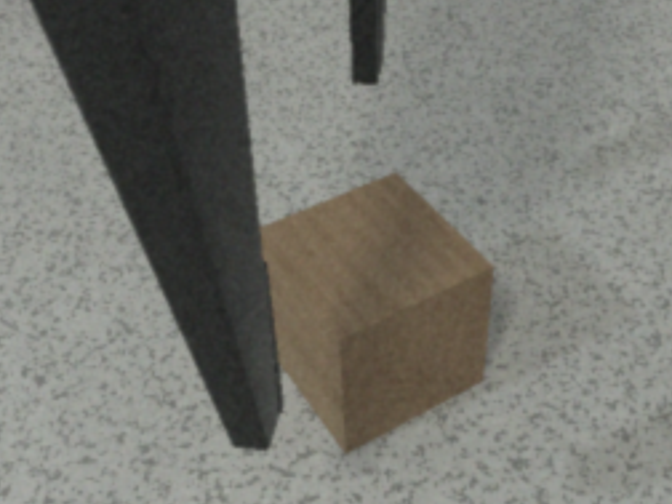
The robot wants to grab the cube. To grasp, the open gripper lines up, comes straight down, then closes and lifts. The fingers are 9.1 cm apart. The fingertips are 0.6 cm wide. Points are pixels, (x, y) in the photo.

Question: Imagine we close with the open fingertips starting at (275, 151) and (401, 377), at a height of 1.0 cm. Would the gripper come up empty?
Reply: Yes
